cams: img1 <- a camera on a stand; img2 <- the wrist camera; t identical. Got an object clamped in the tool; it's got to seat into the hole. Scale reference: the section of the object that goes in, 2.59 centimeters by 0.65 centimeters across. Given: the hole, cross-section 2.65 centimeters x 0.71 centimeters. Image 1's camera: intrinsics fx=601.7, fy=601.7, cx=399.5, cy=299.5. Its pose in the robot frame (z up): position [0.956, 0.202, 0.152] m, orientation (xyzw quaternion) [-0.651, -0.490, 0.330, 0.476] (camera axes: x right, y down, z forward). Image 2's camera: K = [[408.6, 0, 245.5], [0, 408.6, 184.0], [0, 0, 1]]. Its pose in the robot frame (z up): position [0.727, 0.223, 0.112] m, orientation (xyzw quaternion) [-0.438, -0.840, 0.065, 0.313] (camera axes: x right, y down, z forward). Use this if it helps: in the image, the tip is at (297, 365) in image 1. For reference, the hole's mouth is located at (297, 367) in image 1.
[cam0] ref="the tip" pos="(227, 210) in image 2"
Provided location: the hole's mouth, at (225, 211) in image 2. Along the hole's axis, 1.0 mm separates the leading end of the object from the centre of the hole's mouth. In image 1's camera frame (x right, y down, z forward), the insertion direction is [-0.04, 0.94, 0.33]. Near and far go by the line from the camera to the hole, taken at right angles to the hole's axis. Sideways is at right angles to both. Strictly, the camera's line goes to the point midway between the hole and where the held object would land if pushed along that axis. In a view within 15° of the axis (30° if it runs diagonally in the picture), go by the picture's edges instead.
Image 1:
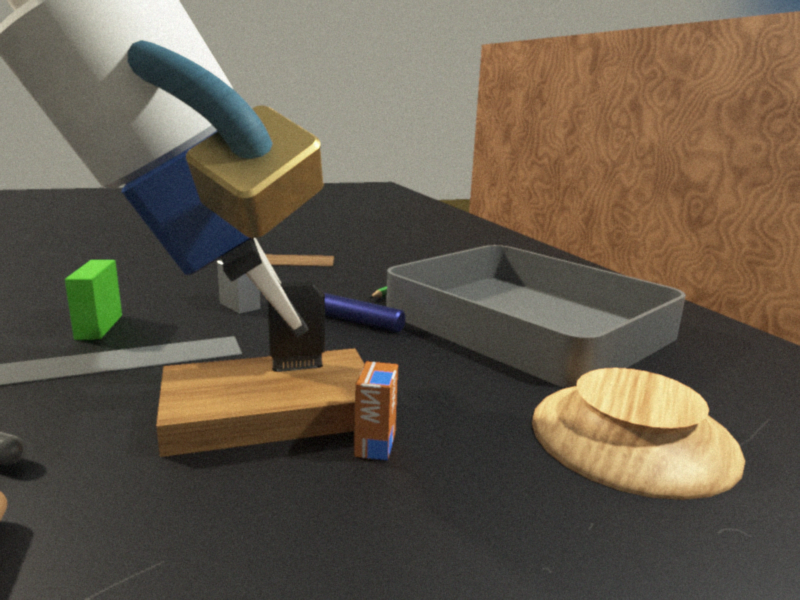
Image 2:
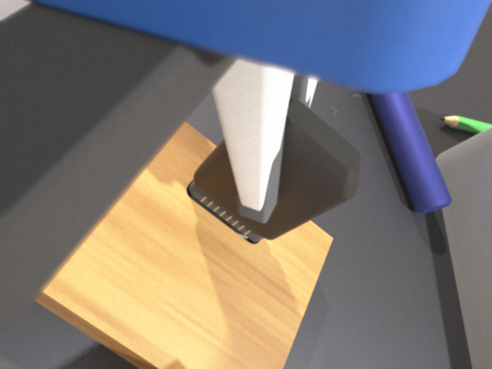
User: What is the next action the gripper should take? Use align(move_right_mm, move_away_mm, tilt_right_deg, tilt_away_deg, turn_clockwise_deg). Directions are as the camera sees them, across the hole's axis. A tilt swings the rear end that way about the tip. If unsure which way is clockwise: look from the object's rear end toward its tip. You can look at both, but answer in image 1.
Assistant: align(0.0, -0.1, 0, 0, 0)
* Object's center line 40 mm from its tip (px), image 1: (296, 293)
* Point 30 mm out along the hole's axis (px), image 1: (296, 314)
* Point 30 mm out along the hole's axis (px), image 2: (281, 168)
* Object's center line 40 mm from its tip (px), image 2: (310, 146)
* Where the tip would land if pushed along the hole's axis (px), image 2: (226, 211)
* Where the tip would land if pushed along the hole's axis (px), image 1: (297, 367)
